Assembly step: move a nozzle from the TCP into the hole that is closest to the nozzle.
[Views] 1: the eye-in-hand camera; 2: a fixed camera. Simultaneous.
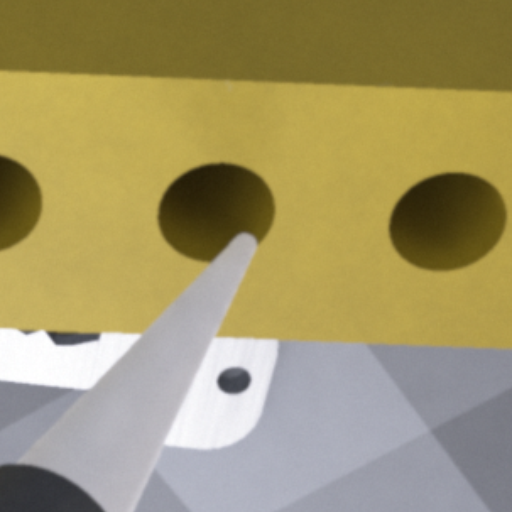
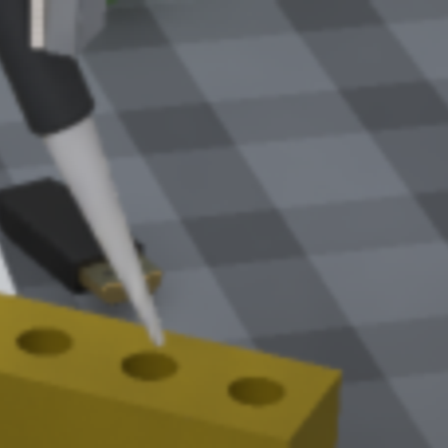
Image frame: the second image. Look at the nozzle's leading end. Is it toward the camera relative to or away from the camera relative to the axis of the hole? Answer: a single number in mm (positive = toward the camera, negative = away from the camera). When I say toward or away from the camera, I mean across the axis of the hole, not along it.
0.5
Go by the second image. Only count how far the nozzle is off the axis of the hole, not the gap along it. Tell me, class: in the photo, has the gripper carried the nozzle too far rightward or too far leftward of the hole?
It has carried it too far rightward.
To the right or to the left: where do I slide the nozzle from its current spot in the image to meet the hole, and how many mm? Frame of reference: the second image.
To the left, 1.7 mm
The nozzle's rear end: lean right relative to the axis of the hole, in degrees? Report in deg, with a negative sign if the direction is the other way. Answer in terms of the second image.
-25
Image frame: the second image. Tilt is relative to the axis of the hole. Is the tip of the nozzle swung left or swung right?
It's swung right.
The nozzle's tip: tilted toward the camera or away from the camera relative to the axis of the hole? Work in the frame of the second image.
Toward
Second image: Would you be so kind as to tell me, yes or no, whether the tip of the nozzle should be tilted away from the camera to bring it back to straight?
Yes
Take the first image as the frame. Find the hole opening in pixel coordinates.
(216, 213)
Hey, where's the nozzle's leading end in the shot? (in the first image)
(246, 243)
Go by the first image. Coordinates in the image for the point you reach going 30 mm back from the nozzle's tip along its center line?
(107, 443)
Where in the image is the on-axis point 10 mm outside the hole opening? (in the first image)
(233, 280)
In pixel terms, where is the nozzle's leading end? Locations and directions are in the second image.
(160, 343)
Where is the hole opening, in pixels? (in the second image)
(149, 366)
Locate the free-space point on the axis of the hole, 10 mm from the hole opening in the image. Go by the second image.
(151, 313)
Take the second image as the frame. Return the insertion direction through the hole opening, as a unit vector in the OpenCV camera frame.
[-0.02, 0.78, 0.62]
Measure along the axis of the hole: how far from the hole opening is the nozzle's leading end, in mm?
4.7 mm
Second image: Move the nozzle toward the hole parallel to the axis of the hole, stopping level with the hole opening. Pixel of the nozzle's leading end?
(159, 368)
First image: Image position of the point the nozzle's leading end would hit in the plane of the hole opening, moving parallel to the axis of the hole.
(238, 212)
